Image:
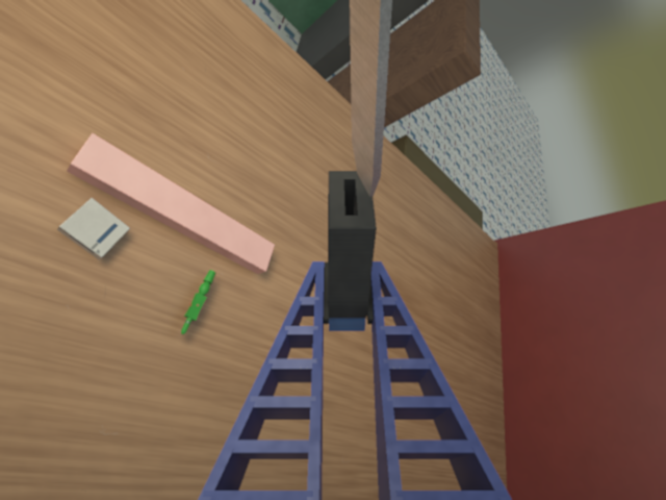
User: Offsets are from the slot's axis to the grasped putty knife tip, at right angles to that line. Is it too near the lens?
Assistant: Yes
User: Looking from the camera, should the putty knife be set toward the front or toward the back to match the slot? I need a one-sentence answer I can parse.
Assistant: It should be set toward the back.
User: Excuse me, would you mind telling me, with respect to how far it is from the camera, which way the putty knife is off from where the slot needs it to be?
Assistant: Too near the camera
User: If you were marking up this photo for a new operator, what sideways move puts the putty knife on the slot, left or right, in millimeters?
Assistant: Left, 3.5 mm
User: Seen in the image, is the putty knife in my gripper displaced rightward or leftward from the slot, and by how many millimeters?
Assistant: Rightward, 3.5 mm
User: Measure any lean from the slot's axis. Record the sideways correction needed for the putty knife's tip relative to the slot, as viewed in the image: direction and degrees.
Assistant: Left, 2°
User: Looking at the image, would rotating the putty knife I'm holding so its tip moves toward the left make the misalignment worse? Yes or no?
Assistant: No
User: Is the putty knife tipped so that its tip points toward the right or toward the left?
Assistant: Its tip points toward the right.
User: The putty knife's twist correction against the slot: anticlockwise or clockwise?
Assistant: The twist correction is clockwise.
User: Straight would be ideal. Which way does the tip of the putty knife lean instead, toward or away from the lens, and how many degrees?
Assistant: Away from the lens, 6°
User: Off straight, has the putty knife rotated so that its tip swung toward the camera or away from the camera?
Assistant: Away from the camera
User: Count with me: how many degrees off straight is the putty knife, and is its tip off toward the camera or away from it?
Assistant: 6 degrees, away from the camera.
